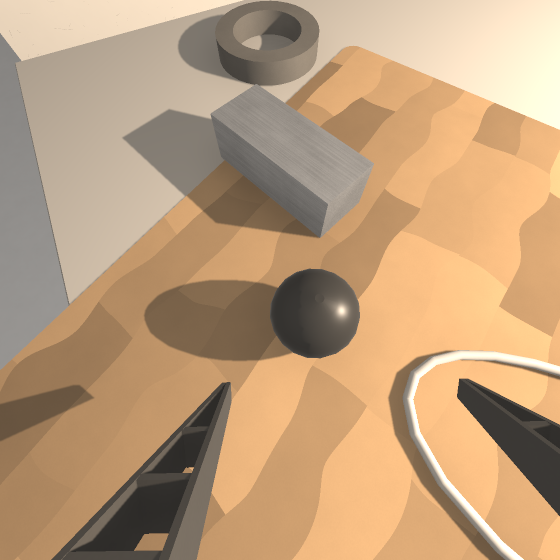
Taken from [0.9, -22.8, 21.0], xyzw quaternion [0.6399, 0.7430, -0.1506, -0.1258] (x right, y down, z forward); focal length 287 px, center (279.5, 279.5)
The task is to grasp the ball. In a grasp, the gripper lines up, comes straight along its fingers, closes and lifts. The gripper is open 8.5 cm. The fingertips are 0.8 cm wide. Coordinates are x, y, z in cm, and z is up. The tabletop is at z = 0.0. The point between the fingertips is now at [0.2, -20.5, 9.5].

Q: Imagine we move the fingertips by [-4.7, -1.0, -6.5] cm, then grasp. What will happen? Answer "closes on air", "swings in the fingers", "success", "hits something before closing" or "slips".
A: success

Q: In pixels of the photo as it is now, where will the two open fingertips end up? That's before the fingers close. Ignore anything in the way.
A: [247, 315] and [378, 313]

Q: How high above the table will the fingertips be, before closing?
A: 2.9 cm

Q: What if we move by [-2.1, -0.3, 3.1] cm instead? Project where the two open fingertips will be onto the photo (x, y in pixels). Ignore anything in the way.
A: [221, 314] and [500, 309]

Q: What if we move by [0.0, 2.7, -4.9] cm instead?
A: [296, 402] and [458, 399]
